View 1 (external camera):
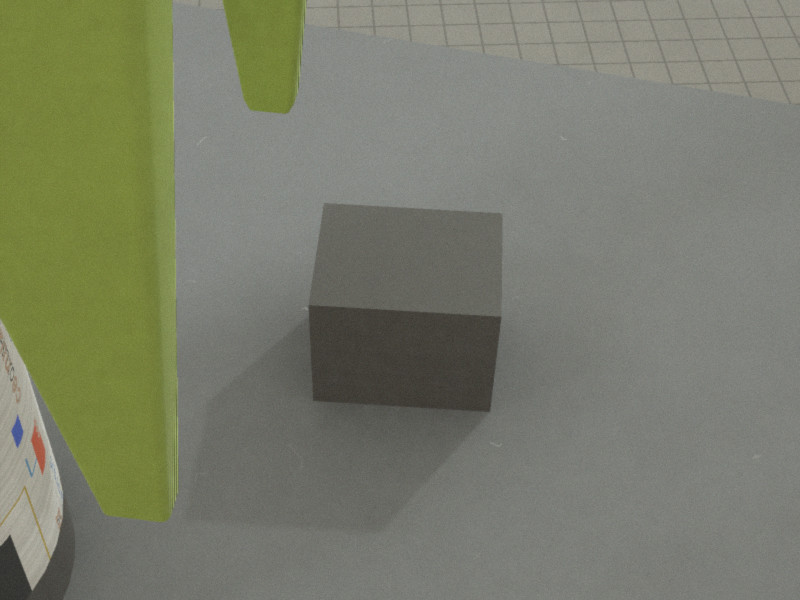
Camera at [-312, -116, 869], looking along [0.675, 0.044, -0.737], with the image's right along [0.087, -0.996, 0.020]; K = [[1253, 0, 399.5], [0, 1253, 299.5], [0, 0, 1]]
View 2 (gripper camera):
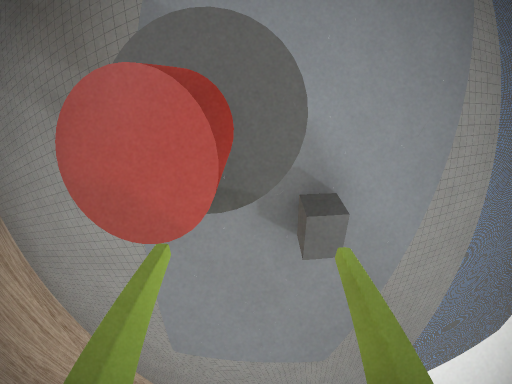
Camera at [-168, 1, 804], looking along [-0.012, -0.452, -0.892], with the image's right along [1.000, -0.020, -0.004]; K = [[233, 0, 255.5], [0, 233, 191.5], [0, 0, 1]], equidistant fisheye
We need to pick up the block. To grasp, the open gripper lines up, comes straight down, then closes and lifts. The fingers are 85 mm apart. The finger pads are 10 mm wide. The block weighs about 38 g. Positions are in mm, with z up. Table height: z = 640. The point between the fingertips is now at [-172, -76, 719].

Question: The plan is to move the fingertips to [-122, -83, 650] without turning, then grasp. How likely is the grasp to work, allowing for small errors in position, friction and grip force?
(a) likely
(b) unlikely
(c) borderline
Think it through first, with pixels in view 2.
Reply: Open fingertips: [263, 197] and [367, 199]
Their height above the table: 10 mm
Way in: clear.
The fingers overlap it by 23 mm from their tips.
Width at the pads: 31 mm
Once gripped, the pads press on it head-on.
Weight: about 38 g
Center of mass: [320, 226], 20 mm horizontally from the middle of where it's gripped
The pads can hold that.
Answer: a

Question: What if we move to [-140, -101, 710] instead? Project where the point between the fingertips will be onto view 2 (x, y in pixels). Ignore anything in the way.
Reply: [308, 273]

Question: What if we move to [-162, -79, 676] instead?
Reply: [269, 212]
